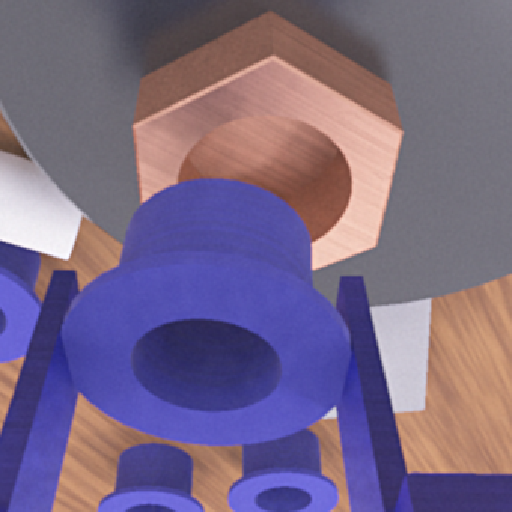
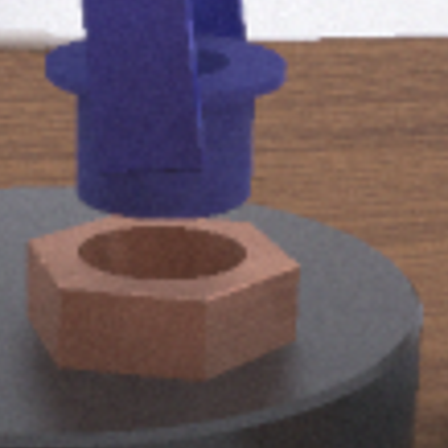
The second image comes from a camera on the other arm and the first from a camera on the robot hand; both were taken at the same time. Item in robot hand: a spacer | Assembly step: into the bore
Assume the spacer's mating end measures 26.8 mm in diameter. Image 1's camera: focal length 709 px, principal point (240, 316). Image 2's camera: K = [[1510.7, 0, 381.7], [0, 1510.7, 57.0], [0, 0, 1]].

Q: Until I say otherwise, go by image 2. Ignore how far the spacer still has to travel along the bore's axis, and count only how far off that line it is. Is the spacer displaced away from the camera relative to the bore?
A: No
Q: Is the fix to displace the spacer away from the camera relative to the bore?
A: Yes
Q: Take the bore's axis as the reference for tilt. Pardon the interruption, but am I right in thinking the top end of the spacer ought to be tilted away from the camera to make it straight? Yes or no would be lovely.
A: Yes
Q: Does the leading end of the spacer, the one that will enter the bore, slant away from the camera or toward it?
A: away
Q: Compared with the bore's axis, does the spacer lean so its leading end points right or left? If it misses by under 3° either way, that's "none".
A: none
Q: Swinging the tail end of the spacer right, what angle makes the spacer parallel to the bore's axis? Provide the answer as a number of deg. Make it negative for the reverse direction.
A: 1
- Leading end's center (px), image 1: (218, 253)
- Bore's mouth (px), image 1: (264, 192)
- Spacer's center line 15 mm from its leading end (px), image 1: (209, 333)
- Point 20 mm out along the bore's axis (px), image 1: (267, 286)
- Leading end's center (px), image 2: (164, 189)
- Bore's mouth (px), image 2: (162, 251)
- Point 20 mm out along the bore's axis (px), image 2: (167, 131)
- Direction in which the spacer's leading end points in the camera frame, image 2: [-0.06, 0.97, 0.25]
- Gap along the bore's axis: 12.4 mm
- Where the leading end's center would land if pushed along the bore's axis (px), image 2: (161, 266)
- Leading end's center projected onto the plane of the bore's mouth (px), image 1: (220, 198)
